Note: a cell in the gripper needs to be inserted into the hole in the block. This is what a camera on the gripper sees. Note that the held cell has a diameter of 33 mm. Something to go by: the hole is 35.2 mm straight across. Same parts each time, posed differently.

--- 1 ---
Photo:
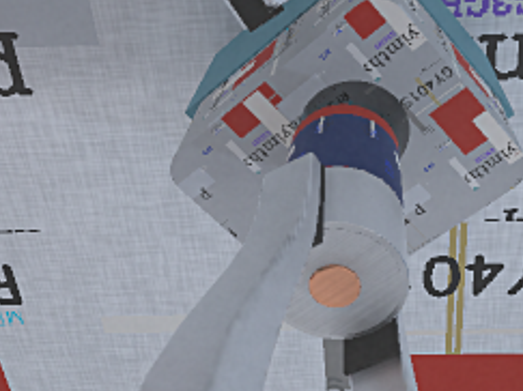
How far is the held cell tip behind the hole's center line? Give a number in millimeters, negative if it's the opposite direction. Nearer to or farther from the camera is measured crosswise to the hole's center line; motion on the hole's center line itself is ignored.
1.6
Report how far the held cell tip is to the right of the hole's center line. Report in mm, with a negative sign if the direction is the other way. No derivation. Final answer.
-2.8
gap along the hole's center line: 11.4 mm

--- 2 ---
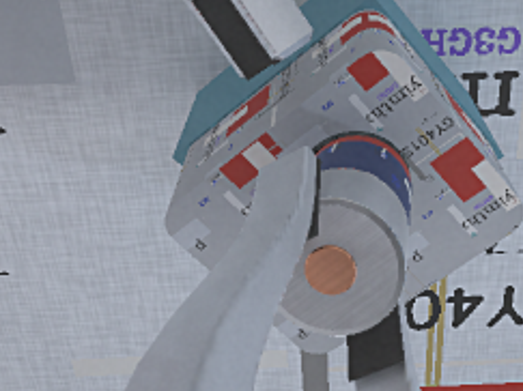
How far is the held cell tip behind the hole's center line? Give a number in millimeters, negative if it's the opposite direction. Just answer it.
-0.3
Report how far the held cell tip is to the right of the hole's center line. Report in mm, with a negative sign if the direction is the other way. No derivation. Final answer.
0.9
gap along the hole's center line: 4.5 mm

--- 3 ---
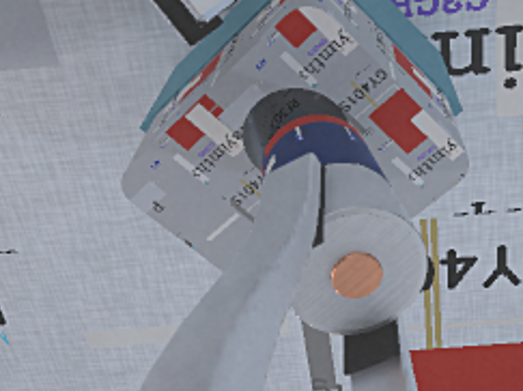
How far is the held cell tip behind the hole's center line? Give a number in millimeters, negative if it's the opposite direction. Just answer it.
0.8
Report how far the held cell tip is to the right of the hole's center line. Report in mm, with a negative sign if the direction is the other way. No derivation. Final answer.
6.6
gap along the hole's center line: 15.1 mm
